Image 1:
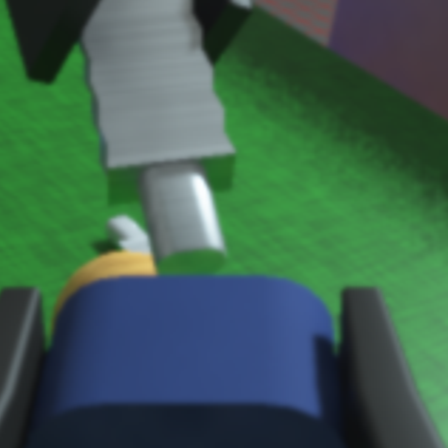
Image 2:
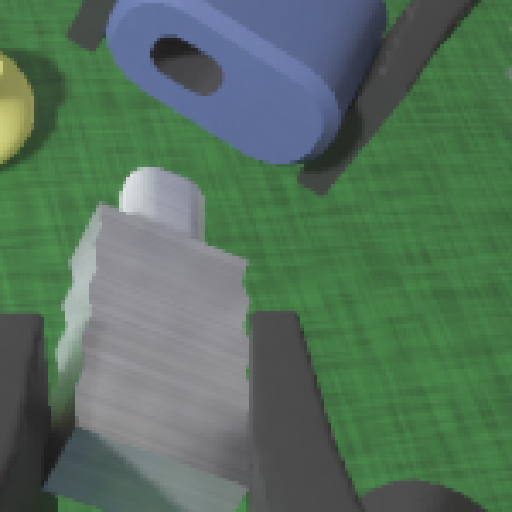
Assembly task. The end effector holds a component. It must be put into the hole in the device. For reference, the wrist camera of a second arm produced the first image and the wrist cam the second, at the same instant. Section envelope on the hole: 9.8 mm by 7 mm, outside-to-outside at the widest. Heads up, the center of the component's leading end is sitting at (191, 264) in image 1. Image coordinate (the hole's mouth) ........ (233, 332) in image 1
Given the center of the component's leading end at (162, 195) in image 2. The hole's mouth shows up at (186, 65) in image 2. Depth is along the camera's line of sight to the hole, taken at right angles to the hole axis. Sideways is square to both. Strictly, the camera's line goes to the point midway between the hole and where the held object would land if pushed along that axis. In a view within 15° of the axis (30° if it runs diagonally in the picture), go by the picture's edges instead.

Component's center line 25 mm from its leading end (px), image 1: (157, 121)
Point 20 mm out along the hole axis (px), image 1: (235, 239)
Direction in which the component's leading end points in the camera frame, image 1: [0.22, 0.77, -0.60]
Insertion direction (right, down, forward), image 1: [0.00, 0.50, -0.86]
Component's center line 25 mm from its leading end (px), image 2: (155, 318)
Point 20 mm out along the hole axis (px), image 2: (121, 168)
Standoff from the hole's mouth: 17.9 mm
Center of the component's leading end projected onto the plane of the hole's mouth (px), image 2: (217, 102)
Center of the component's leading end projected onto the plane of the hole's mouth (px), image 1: (184, 350)
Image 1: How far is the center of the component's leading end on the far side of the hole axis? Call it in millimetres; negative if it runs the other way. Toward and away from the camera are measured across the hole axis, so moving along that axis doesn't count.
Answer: 2.9
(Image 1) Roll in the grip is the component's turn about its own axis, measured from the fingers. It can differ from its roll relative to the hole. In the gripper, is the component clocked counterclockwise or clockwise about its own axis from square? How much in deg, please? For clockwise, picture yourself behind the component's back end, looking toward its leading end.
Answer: 25.2° clockwise
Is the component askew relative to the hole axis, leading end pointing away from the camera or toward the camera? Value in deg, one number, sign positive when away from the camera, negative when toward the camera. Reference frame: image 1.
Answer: 21.6
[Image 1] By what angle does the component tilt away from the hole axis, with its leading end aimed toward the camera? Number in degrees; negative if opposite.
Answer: -21.6
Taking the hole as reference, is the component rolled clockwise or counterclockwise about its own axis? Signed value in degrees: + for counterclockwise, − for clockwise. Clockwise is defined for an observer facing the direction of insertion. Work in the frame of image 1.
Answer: 2.3
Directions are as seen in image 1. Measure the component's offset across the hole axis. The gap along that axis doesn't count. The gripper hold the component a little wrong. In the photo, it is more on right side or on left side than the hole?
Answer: Left side
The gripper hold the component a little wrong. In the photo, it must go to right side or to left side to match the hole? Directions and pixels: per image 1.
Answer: Right side
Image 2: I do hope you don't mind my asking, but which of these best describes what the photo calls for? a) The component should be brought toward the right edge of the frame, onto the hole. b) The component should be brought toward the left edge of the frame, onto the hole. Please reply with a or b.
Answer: b
